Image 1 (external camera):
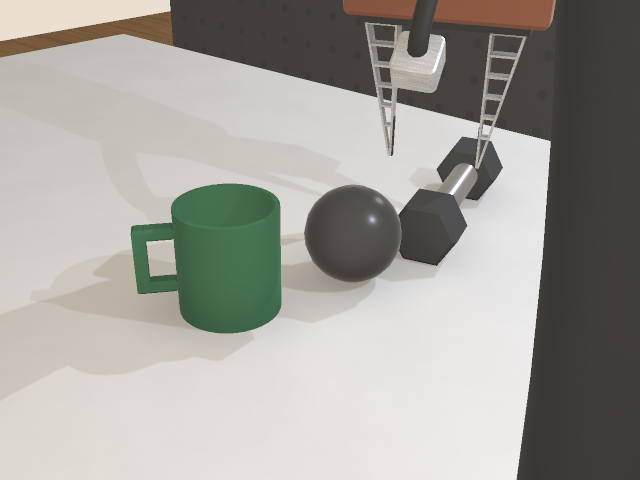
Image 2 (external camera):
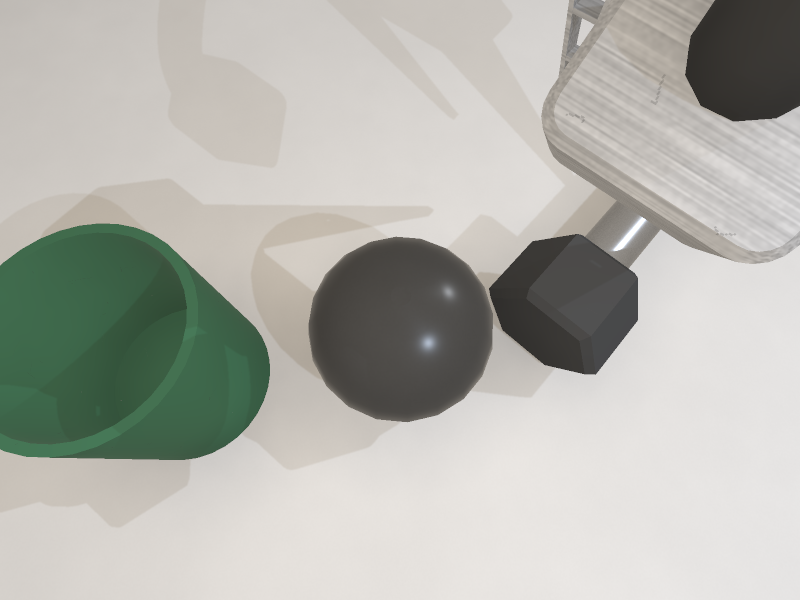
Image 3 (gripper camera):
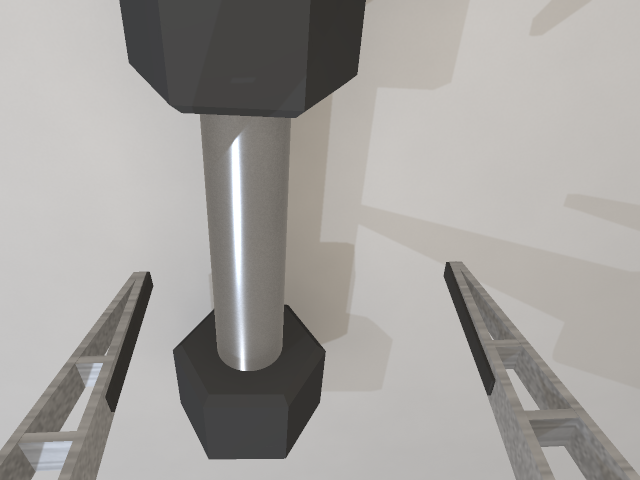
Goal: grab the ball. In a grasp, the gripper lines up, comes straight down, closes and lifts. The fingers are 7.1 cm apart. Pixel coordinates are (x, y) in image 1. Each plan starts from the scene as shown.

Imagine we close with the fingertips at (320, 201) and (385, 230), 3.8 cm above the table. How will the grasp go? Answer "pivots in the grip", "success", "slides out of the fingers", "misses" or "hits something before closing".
hits something before closing

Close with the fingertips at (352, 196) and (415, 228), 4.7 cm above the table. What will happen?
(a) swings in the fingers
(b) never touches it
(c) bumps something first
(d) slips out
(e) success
d

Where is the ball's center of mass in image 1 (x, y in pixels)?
(352, 233)
